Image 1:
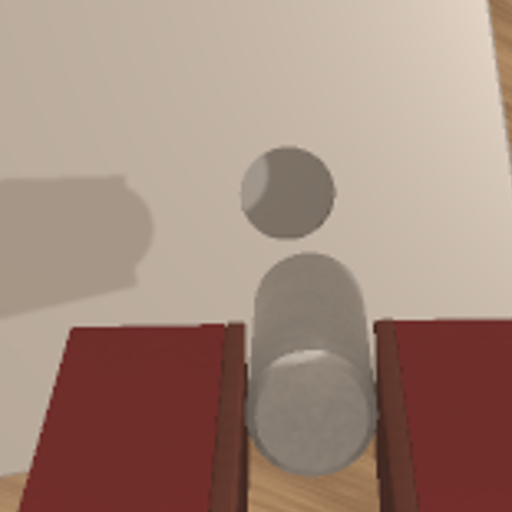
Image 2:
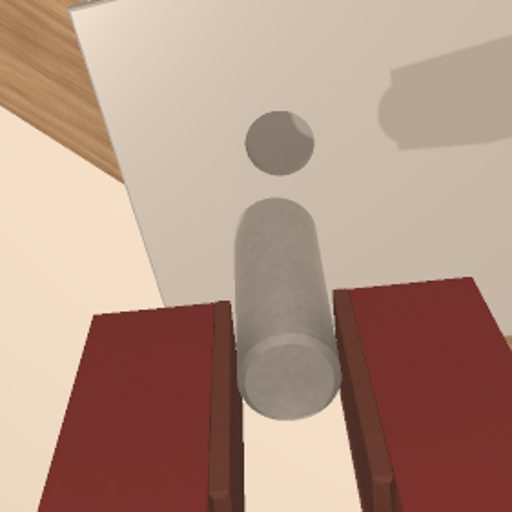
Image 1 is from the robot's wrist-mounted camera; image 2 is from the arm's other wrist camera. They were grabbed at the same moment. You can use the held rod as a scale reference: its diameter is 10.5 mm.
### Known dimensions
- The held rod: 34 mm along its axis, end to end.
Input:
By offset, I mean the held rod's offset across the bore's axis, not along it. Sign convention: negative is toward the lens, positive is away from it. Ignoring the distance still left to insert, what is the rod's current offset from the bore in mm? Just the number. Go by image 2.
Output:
-3.3

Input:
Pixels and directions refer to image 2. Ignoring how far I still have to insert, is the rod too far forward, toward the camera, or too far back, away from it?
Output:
It's too far forward.

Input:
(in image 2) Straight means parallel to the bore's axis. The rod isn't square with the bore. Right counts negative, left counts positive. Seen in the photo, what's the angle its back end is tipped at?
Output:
-3.6°
